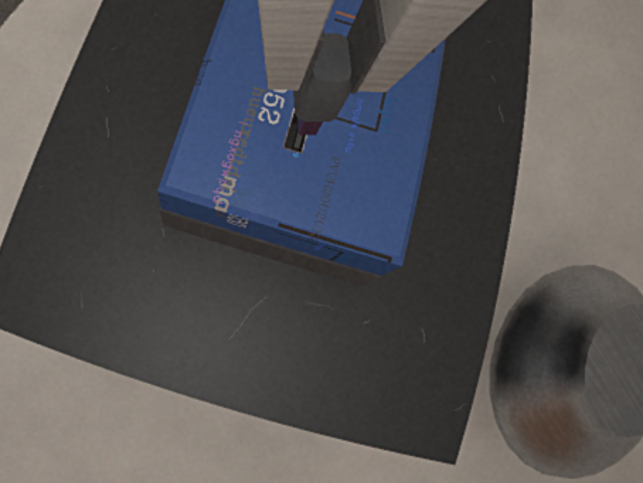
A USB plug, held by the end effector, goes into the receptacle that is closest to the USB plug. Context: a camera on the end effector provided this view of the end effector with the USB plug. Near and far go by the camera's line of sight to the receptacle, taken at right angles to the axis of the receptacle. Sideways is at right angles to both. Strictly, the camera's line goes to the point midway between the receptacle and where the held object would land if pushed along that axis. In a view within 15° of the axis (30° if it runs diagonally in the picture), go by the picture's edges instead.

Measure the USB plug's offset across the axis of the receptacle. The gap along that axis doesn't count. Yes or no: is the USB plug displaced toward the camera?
No
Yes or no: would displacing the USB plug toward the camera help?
Yes
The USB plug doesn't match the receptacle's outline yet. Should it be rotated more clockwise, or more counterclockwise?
It should be rotated more clockwise.
